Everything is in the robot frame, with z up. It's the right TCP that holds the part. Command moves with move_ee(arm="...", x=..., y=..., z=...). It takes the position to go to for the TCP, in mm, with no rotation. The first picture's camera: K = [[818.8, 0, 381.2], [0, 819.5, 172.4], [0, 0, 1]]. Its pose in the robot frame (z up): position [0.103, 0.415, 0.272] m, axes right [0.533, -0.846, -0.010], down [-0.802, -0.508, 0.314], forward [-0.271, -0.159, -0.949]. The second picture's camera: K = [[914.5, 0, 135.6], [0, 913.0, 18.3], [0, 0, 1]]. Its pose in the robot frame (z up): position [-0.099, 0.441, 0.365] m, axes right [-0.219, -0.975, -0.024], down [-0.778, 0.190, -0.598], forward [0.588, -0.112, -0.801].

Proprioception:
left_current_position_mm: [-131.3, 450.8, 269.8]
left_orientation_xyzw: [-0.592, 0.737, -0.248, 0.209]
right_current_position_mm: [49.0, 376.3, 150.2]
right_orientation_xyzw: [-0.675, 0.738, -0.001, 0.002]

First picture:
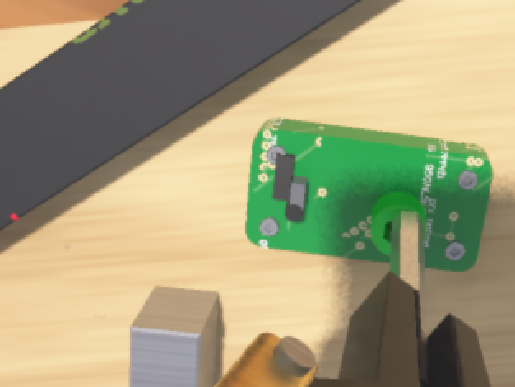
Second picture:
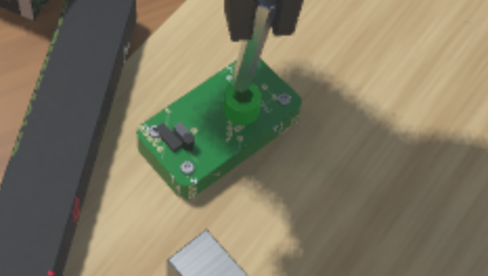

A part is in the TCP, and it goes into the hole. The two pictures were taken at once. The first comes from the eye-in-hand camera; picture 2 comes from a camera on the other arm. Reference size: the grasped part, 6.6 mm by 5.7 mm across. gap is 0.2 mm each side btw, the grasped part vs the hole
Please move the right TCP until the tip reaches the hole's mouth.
move_ee(arm="right", x=45.7, y=376.3, z=148.5)
